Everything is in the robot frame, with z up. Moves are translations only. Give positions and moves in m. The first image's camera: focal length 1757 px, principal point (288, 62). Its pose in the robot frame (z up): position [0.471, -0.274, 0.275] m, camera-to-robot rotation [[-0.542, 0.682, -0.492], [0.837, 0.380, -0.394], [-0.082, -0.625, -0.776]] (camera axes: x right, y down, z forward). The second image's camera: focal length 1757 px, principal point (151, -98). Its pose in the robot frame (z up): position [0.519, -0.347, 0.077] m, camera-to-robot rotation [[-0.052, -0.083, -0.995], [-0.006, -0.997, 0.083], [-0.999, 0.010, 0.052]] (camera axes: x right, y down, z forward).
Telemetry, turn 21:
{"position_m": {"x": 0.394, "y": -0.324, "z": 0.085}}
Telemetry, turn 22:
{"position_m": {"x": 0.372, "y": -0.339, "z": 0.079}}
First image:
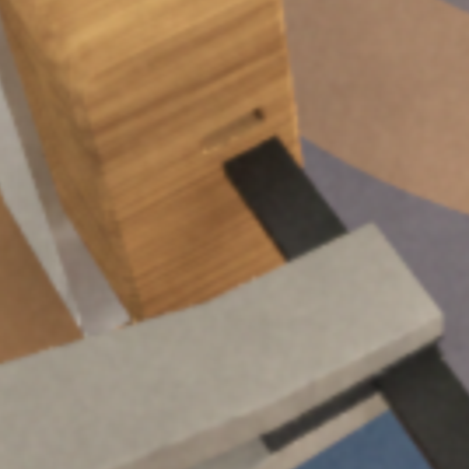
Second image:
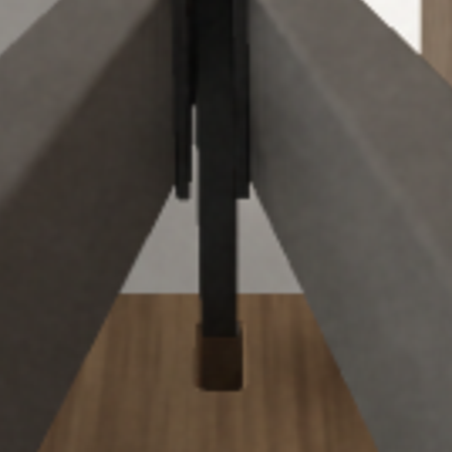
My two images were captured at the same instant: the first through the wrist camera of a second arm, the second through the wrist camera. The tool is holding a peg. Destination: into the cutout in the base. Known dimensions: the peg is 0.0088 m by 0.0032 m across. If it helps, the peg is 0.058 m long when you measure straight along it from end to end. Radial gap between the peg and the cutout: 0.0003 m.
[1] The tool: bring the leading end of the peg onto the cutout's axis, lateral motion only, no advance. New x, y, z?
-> {"x": 0.372, "y": -0.339, "z": 0.079}
